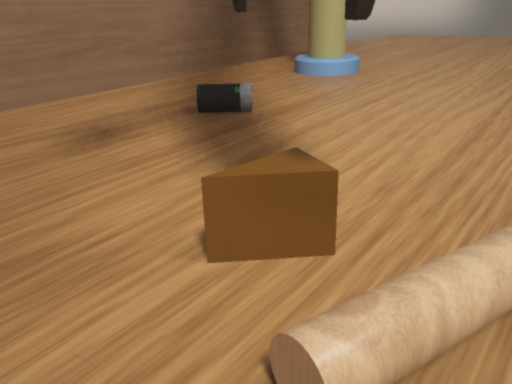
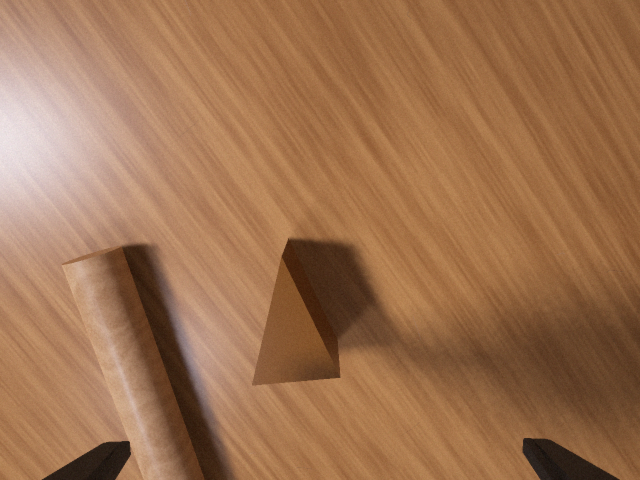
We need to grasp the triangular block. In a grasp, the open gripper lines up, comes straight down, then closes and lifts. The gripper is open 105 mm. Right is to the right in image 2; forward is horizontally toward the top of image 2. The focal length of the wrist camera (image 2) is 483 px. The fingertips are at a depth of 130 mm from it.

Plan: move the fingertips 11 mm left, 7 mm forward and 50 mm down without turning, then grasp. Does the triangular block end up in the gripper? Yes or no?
No

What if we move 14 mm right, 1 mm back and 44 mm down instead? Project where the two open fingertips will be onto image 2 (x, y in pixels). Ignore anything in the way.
(218, 376) and (512, 374)

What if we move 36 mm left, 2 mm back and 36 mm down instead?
(67, 387) and (373, 384)

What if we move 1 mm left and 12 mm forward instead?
(124, 405) and (522, 402)

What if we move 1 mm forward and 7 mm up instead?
(119, 461) and (534, 458)

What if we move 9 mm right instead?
(163, 447) and (555, 444)

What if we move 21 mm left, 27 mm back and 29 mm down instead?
(106, 466) and (417, 463)

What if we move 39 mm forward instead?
(119, 307) and (534, 303)
